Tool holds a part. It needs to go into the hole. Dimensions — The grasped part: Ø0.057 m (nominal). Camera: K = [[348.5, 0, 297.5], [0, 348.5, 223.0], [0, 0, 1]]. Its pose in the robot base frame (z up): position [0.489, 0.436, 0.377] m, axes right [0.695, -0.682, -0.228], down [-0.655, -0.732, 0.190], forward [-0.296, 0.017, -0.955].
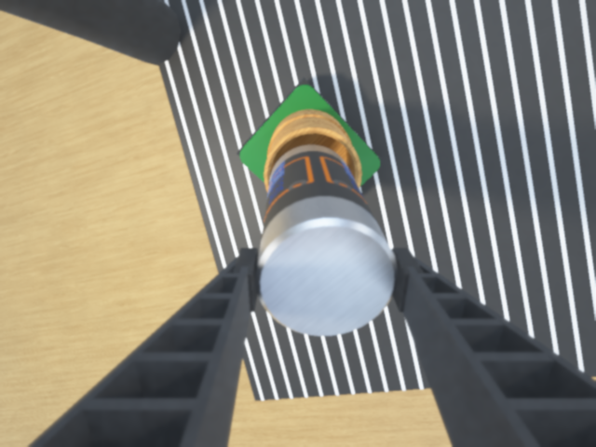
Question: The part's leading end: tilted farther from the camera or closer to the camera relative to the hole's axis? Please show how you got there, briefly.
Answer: Leading end at (310, 184)
50 mm back along its center line: (315, 214)
If it were straight, that would be at (313, 212)
The difference has a component of 2.6 px farther from the camera
At about 1.62 px/mm, that's 2.6 / 1.62 = 1.6 mm
Its back end leans asin(1.6 / 50) = 2° that way, so its leading end points closer to the camera
Answer: Closer
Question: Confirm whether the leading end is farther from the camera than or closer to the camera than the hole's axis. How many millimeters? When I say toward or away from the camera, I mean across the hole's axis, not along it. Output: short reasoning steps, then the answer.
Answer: Leading end at (310, 184), hole at (312, 177)
Gap along the axis ≈ 10.9 mm
Pushed straight in, it lands at (309, 180)
Its miss has a component of 2.3 px farther from the camera
Scale that way ≈ 1.33 px/mm
Offset = 2.3 / 1.33 = 1.7 mm
Answer: 1.7 mm farther
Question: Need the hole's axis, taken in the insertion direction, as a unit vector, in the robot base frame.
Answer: [0.00, 0.32, -0.95]
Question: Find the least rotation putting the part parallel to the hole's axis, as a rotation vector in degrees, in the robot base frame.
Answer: [-2, 0, 0]
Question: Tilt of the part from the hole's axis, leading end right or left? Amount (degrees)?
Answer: 1° left
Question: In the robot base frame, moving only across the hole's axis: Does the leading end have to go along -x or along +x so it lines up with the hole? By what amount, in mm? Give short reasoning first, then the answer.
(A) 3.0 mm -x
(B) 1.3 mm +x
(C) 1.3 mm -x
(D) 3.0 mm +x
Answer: Move right ≈ 2.4 mm, along [0.78, -0.59, -0.20]
Move farther from the camera ≈ -1.8 mm, along [-0.62, -0.74, -0.25]
x: 2.4 × 0.78 + -1.8 × -0.62 = 3.0 mm
Answer: D
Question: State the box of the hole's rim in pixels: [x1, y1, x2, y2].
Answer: [270, 134, 355, 216]
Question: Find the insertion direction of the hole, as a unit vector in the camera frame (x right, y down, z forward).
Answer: [0.00, -0.41, 0.91]
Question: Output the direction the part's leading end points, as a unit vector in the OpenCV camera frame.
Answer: [-0.03, -0.44, 0.90]
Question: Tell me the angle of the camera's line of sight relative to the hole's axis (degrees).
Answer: 17
